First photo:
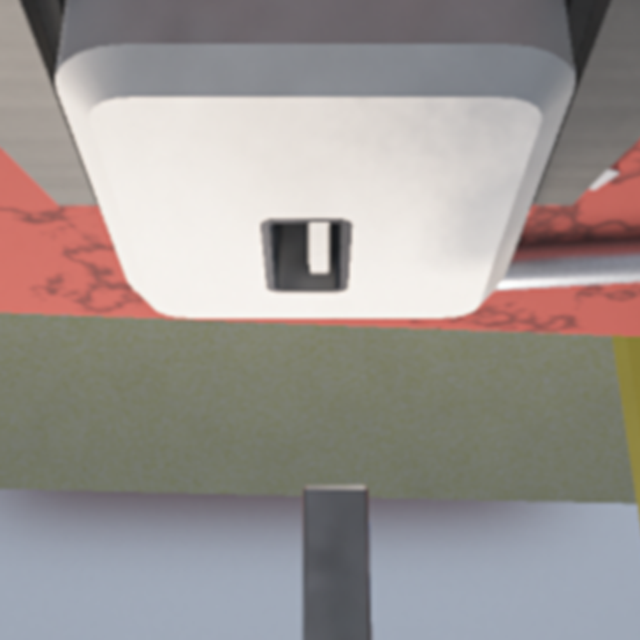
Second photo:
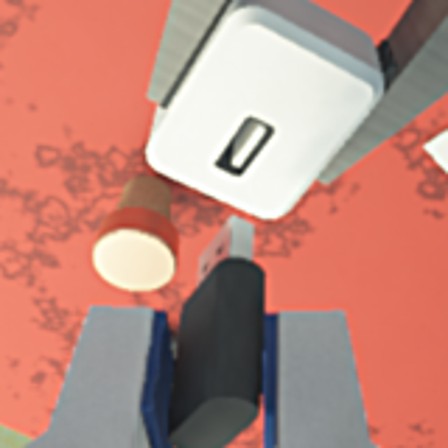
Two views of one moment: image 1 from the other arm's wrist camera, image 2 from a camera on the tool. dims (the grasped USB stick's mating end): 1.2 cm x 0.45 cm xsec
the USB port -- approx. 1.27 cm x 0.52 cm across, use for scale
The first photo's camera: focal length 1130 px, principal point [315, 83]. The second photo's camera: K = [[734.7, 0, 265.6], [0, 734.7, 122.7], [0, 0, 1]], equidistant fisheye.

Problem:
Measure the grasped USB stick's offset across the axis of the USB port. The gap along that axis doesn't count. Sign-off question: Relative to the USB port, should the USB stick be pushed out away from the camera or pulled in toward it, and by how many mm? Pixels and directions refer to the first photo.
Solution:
In toward the camera, 9 mm
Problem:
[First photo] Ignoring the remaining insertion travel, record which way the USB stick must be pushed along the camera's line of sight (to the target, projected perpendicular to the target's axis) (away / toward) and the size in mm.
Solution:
Toward, 9 mm
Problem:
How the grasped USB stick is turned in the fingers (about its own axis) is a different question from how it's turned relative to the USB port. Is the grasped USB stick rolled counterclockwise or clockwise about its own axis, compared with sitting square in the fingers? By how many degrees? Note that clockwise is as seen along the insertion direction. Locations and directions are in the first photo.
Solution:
31° clockwise
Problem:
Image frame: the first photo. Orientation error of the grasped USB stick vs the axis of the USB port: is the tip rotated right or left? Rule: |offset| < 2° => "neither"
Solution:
neither
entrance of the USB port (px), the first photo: [306, 257]
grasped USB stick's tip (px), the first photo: [334, 503]
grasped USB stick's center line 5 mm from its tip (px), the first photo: [335, 577]
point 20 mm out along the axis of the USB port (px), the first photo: [305, 546]
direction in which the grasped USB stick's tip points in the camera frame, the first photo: [0.00, -0.85, 0.53]
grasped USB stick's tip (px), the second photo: [226, 240]
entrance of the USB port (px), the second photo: [244, 147]
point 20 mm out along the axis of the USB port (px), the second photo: [239, 222]
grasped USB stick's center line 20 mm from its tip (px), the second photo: [219, 330]
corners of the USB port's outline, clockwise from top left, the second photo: [249, 117], [274, 129], [239, 176], [214, 165]
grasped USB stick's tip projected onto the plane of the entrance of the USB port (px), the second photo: [230, 183]
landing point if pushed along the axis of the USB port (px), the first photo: [332, 300]
